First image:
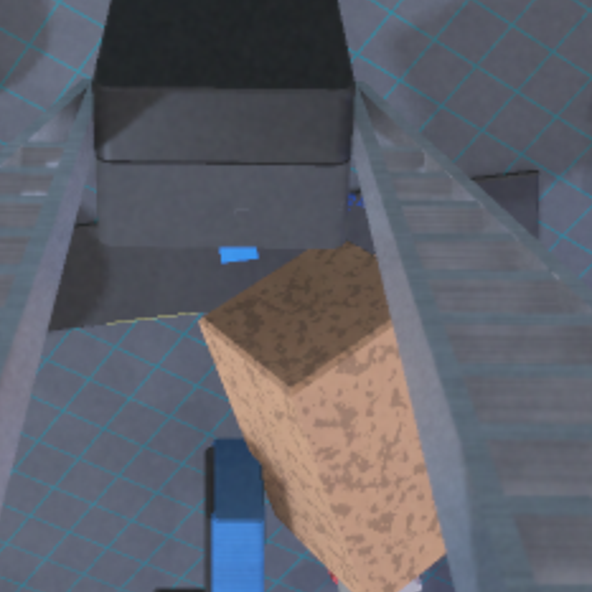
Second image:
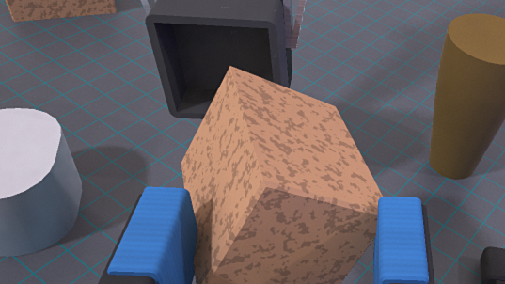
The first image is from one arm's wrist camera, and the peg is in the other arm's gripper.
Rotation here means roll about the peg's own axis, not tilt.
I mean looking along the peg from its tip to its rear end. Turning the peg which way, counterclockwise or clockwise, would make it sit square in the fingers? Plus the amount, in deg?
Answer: Clockwise, 30°

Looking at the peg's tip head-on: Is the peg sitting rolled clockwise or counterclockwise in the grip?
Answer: Counterclockwise

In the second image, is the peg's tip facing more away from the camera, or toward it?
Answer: Away
